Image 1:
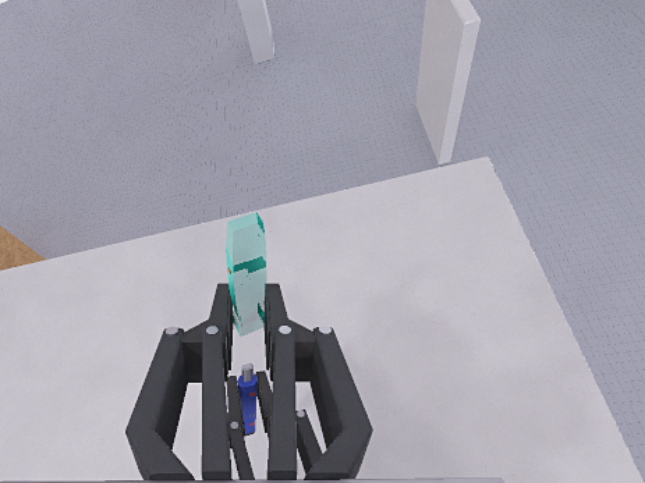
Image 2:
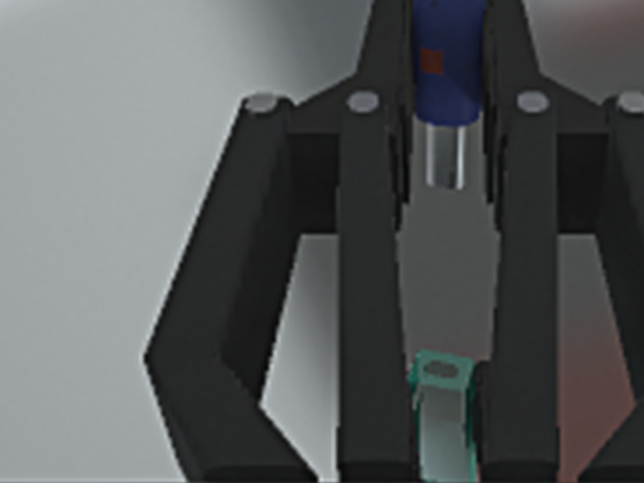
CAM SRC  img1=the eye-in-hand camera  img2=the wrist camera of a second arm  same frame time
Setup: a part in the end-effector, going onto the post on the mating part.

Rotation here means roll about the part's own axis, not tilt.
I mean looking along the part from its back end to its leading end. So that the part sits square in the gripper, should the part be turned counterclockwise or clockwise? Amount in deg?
Clockwise, 24.4°
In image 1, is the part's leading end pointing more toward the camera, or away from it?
Away
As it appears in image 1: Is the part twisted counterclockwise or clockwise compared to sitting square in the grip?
Counterclockwise
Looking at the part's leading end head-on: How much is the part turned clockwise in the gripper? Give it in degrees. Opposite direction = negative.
24.4
